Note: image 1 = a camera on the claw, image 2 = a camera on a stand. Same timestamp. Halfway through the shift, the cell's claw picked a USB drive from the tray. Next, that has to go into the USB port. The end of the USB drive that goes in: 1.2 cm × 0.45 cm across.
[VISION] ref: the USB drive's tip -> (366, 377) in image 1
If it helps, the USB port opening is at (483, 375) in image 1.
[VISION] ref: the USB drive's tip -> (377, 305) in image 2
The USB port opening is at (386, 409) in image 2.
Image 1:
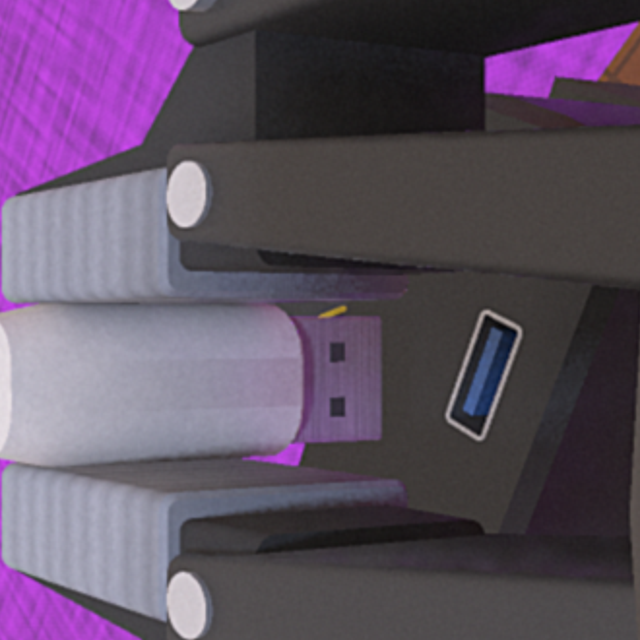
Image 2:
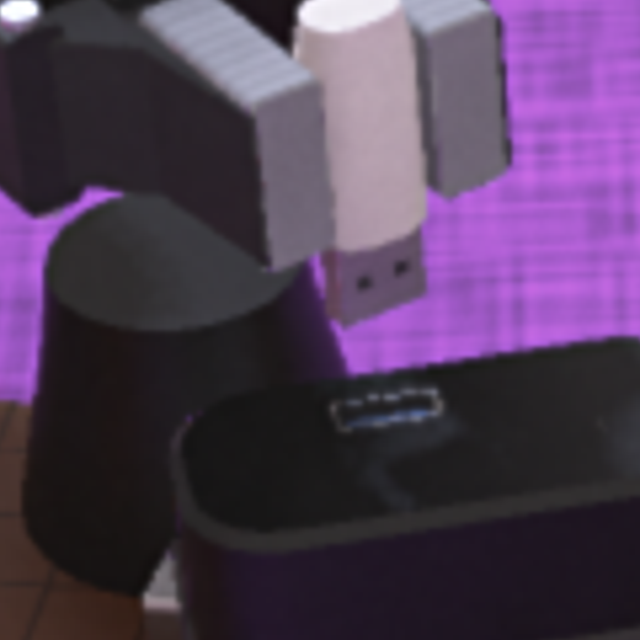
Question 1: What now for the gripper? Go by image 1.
Turn the USB drive 24° clockwise, as seen from its back end. Then guide it straight in.
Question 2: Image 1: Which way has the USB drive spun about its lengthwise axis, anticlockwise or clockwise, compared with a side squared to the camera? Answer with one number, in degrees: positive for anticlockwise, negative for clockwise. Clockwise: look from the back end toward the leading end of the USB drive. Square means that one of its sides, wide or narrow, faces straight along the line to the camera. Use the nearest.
-3
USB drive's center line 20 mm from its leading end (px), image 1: (200, 381)
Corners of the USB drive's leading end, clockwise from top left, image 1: (349, 317), (382, 317), (382, 439), (349, 436)
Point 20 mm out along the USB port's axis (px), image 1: (333, 378)
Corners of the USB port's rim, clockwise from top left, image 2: (334, 405), (432, 390), (438, 412), (340, 428)
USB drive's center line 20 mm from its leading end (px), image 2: (364, 167)
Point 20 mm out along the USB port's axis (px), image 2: (374, 276)
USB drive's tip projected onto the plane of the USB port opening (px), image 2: (386, 409)
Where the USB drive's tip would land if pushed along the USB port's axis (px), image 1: (482, 375)
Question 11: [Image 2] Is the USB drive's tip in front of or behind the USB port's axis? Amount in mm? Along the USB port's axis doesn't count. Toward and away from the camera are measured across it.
0.0 mm
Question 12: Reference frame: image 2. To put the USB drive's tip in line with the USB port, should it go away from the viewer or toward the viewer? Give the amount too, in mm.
0.0 mm
